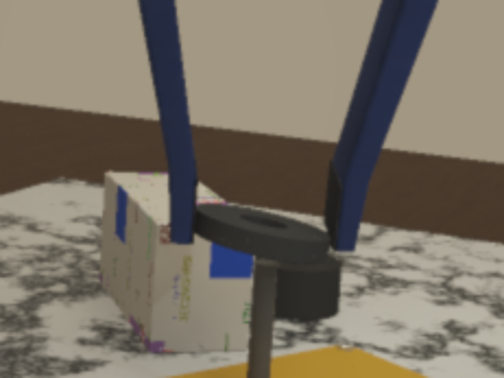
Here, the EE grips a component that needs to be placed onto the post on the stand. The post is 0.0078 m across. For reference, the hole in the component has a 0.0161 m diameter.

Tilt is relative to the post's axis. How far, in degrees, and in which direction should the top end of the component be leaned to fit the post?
9° to the left
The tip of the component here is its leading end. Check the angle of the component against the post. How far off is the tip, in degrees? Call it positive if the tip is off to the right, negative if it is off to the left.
-9°
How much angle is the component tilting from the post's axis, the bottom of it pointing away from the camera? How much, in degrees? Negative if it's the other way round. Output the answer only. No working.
-3
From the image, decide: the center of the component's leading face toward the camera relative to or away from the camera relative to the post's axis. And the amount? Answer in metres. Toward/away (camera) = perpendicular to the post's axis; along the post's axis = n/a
Can't tell exactly from this view: probably between 0.0140 m toward and 0.0010 m toward. A closer look or another angle would help.
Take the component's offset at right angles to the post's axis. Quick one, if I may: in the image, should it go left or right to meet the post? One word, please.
right
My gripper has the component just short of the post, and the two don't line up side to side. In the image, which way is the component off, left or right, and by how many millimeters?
Left, 2.8 mm
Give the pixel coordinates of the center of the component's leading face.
(258, 243)
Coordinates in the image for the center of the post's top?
(266, 262)
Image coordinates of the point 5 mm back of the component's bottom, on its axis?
(262, 228)
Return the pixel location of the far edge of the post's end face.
(266, 259)
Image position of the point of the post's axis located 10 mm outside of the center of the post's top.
(268, 232)
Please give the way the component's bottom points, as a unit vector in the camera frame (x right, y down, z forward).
[-0.21, 0.98, 0.06]
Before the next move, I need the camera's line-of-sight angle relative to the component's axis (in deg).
80
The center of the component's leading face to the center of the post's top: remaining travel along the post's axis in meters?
0.0072 m
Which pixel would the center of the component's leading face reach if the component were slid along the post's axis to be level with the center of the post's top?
(257, 265)
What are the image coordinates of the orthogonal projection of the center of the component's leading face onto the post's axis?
(267, 241)
